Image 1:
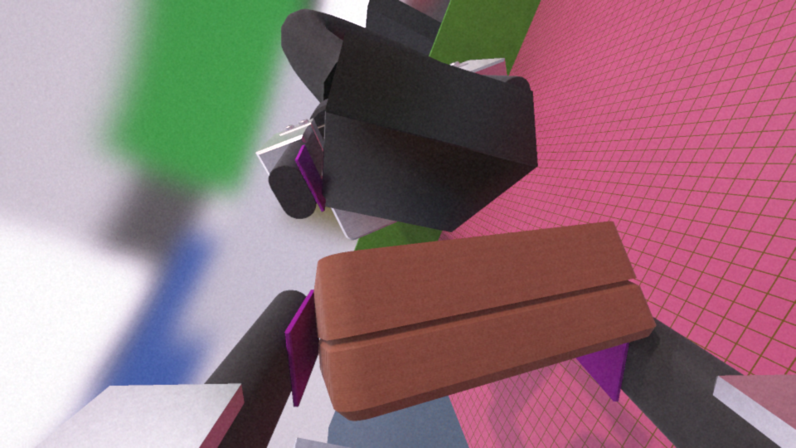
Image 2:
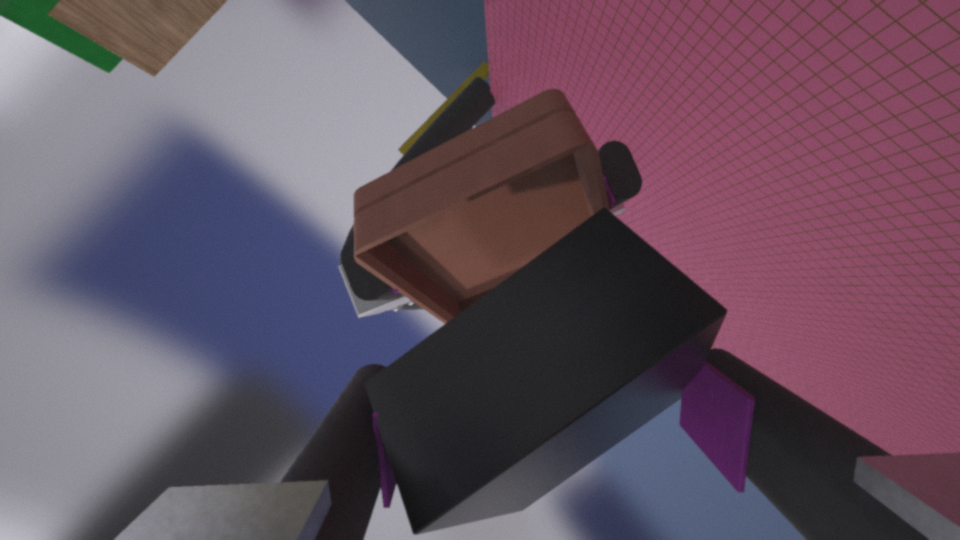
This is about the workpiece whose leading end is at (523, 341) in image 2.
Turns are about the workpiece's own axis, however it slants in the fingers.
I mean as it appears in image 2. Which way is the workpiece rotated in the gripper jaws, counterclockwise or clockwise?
Counterclockwise

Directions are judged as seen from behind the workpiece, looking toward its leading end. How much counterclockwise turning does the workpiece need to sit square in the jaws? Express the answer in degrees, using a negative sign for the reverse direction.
-23

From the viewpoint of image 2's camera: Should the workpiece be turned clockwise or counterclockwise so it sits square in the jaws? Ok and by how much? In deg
Clockwise, 23 deg

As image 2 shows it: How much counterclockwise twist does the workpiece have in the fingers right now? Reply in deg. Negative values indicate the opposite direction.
23
